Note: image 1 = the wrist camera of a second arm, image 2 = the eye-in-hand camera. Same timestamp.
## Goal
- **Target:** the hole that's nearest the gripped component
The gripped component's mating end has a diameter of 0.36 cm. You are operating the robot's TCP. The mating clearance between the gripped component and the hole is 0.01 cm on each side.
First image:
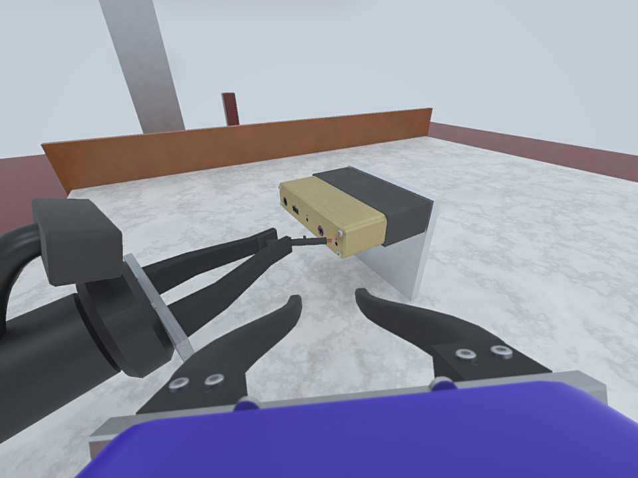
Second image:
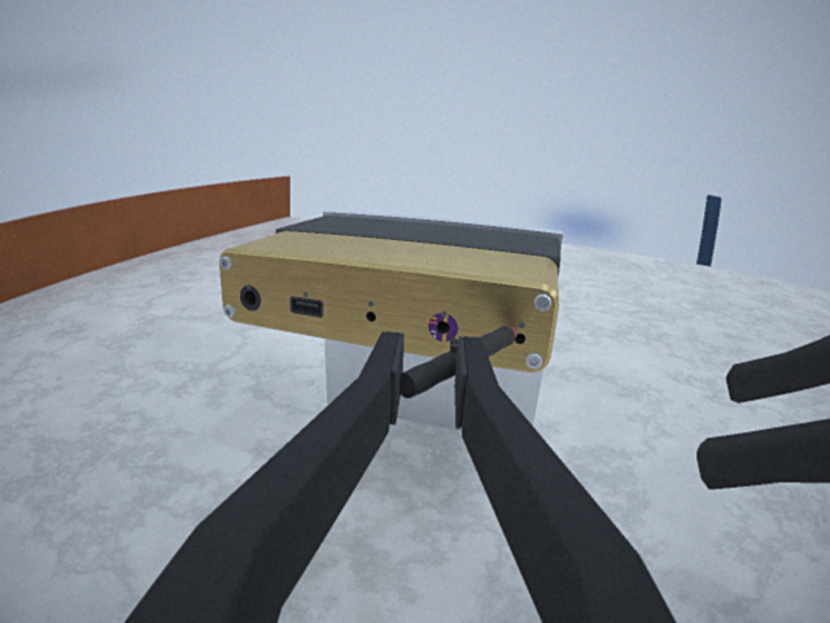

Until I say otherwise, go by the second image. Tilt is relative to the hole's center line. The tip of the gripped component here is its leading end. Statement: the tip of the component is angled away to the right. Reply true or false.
true

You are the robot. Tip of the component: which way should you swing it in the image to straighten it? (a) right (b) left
b

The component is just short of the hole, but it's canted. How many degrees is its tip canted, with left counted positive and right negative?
-22°

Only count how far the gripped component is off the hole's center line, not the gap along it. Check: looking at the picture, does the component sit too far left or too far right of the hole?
Too far left

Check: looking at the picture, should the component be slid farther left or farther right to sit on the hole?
Farther right

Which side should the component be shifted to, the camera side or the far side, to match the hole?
The far side, 2.7 mm.
